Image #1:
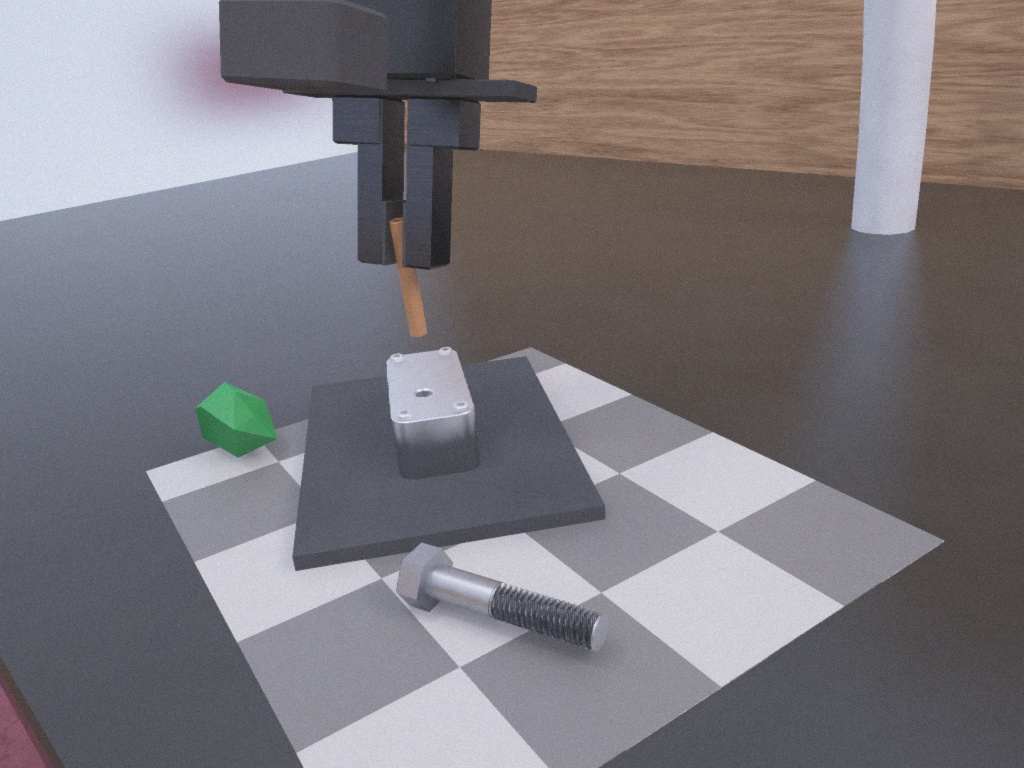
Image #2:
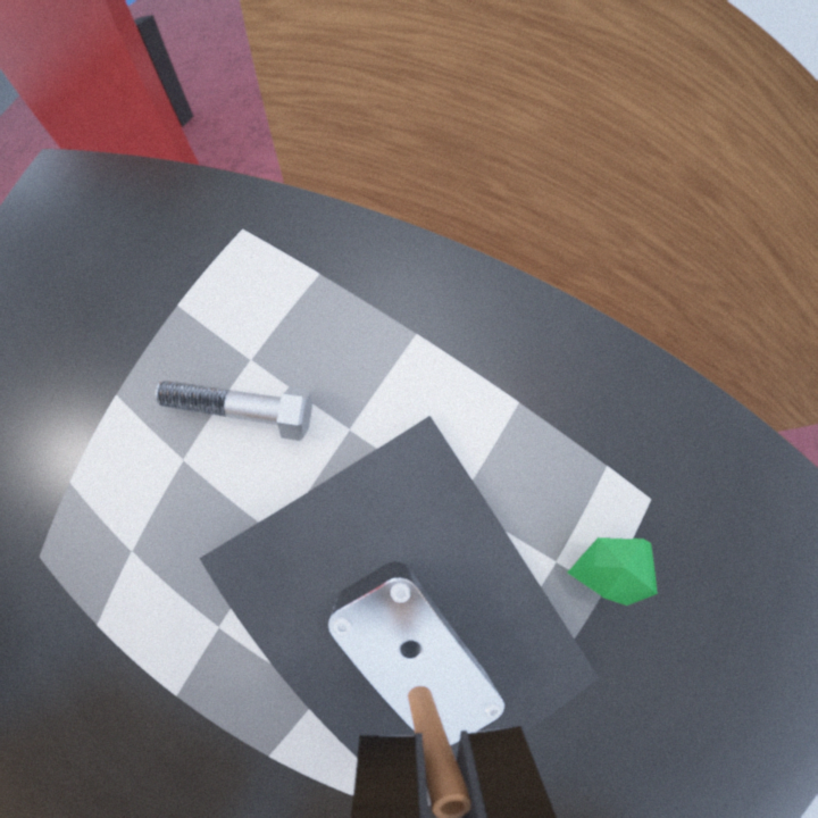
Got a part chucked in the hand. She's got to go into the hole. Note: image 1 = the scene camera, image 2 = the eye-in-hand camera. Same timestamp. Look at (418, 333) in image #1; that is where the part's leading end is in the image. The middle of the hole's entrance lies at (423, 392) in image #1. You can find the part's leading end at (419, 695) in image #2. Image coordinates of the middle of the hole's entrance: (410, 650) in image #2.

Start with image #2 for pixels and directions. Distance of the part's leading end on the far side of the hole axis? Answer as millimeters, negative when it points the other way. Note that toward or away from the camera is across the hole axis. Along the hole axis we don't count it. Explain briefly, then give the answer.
Image #2: leading end at (419, 695), hole at (410, 650)
Image #1: leading end at (418, 333), hole at (423, 392)
Let g be the gap along the axis, d the offset away from image #2's camera, and s the offset to the right in image #2
s ≈ -0.2 mm
In image #2 it looks 14.4 mm out along the axis: 0.45 g + 0.89 d = 14.4
In image #1 it looks 25.2 mm out along the axis: 0.91 g + 0.38 d + 0.15 s = 25.2
Solving: g = 26.6 mm, d = 2.7 mm
Answer: +2.7
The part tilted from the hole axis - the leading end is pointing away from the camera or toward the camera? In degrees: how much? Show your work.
Leading end at (419, 695)
30 mm back along its center line: (436, 753)
If it were straight, that would be at (434, 759)
The difference has a component of 5.4 px toward the camera
At about 2.91 px/mm, that's 5.4 / 2.91 = 1.9 mm
Its rear end leans asin(1.9 / 30) = 4° that way, so its leading end points away from the camera
Answer: Away, 4°
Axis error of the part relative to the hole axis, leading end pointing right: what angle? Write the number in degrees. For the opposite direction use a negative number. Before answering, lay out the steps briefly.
Leading end at (419, 695)
30 mm back along its center line: (436, 753)
If it were straight, that would be at (434, 759)
The difference has a component of 2.9 px right
At about 4.56 px/mm, that's 2.9 / 4.56 = 0.6 mm
Its rear end leans asin(0.6 / 30) = 1° that way, so its leading end points left
Answer: -1
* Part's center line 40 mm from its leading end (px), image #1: (402, 242)
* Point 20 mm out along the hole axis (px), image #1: (417, 350)
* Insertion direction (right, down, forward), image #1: [0.08, 0.91, 0.41]
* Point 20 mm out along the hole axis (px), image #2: (416, 677)
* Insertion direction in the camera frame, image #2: [-0.08, 0.18, 0.98]
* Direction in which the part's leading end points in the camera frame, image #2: [-0.09, 0.25, 0.96]
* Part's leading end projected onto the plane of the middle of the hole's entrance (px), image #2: (411, 657)
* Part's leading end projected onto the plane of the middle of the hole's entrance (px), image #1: (426, 390)
